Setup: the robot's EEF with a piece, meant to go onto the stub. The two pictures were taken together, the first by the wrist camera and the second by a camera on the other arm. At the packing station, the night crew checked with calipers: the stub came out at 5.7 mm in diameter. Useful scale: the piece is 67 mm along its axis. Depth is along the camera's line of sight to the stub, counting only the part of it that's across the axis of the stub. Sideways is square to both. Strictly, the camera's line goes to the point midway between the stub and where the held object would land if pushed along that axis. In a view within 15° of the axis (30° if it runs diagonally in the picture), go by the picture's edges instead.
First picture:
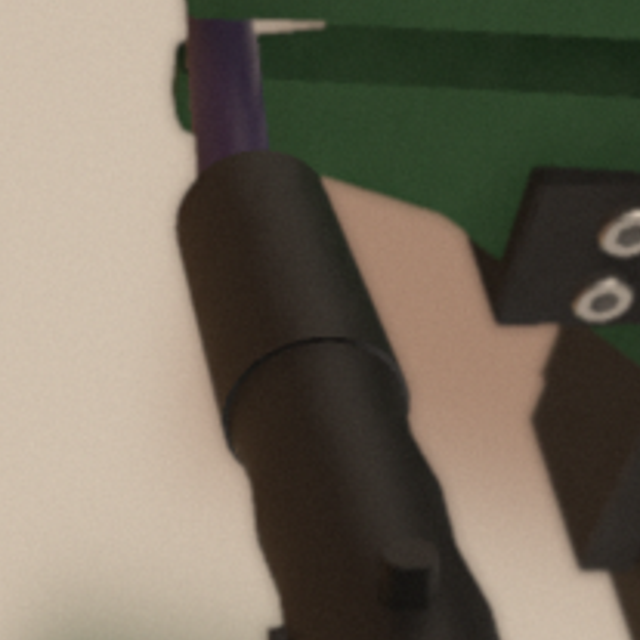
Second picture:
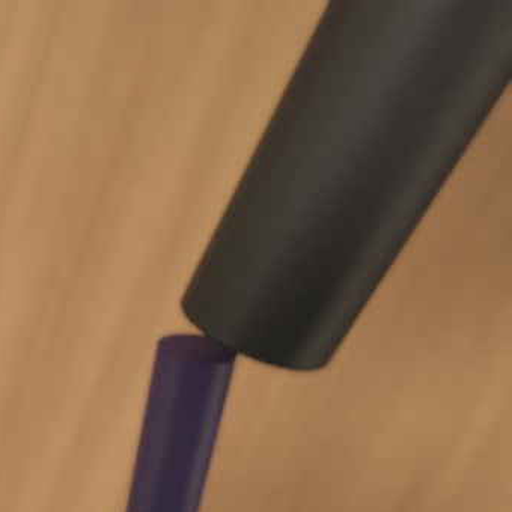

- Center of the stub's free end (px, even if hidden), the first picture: (239, 241)
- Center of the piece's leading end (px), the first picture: (251, 219)
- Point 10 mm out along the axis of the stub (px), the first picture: (249, 341)
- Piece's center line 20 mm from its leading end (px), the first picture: (303, 378)
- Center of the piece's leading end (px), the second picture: (250, 332)
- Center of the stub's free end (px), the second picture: (196, 348)
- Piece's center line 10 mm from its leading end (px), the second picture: (327, 197)
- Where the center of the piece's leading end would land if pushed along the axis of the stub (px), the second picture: (246, 351)
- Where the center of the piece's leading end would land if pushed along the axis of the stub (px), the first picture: (250, 205)
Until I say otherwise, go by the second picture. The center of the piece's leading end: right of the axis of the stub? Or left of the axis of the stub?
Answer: Right
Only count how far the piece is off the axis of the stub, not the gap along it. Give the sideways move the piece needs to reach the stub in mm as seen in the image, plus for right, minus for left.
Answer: -3.3 mm
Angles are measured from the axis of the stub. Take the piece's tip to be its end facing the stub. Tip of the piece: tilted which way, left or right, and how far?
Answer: 14° to the left
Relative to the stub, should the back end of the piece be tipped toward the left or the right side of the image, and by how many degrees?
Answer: Toward the left side, 14 degrees
